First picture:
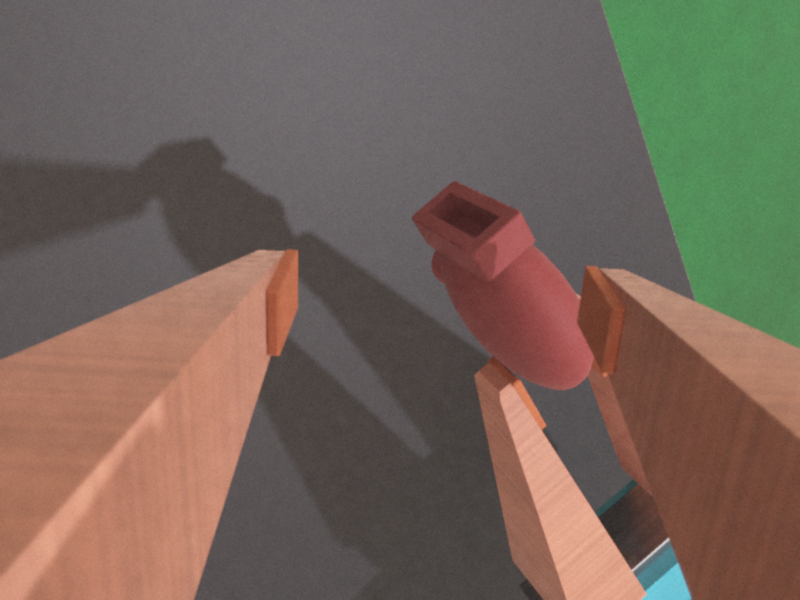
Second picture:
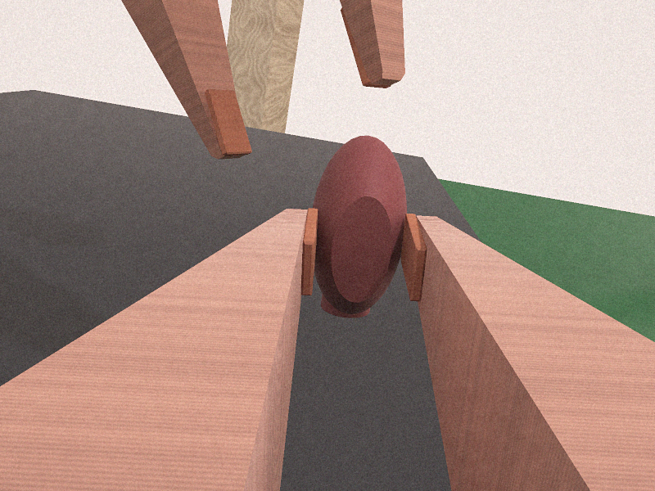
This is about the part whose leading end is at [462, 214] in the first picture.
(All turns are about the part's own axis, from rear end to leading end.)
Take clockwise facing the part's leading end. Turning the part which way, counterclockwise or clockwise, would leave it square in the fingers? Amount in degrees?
clockwise, 3°
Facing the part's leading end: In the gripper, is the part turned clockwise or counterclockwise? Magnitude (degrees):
counterclockwise, 3°
